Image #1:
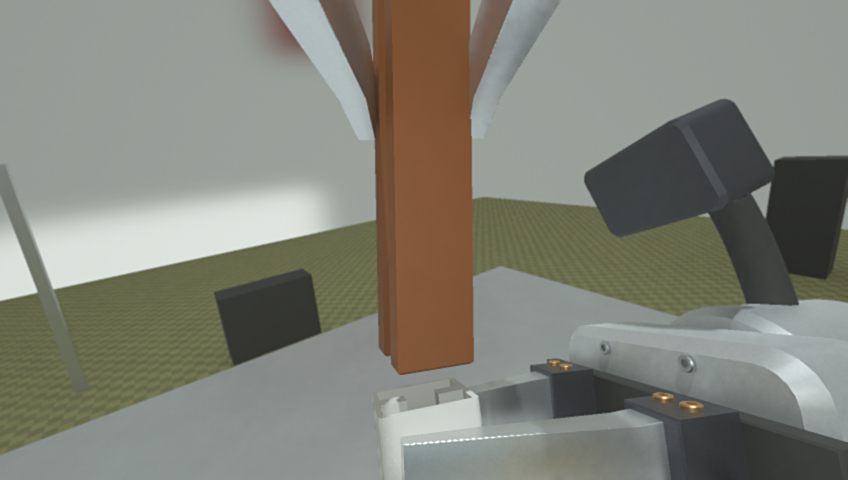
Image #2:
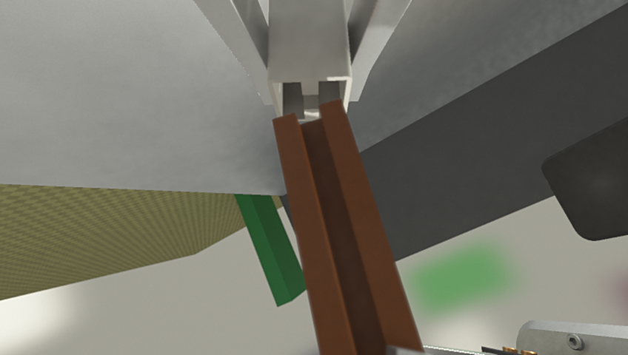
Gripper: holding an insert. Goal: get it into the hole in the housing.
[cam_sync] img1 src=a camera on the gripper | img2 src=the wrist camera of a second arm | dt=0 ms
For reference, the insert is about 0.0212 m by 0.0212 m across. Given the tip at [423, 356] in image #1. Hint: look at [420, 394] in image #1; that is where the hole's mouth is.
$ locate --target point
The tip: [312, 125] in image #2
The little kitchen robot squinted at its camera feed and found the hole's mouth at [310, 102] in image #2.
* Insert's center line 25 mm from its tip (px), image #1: [422, 269]
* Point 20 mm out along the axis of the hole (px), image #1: [411, 323]
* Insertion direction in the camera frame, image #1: [0.13, 0.98, -0.14]
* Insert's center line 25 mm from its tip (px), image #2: [331, 195]
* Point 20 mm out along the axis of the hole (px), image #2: [312, 155]
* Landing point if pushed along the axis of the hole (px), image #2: [311, 98]
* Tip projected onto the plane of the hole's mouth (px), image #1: [428, 393]

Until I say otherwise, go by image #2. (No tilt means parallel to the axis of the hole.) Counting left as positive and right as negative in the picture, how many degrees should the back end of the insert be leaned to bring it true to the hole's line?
11°

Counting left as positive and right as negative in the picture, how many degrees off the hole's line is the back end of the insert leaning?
-11°

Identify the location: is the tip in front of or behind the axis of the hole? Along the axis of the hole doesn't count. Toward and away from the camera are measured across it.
In front

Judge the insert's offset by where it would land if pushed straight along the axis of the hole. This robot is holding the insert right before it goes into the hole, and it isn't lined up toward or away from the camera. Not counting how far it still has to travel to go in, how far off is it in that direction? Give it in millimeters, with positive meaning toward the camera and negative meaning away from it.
+2 mm

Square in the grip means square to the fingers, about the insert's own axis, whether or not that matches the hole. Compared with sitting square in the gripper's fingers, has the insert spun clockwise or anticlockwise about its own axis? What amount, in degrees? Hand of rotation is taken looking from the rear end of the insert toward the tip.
21° anticlockwise

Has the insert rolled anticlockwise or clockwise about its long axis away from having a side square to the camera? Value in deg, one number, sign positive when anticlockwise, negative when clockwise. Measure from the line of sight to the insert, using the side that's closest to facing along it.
2

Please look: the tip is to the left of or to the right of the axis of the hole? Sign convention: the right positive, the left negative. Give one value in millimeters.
0

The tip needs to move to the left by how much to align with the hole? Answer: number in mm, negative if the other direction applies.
0

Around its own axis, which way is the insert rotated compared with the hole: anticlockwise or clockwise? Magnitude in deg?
8° anticlockwise

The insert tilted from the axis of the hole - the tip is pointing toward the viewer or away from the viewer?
Away

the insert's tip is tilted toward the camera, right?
no

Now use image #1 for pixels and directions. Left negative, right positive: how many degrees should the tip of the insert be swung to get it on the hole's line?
6°
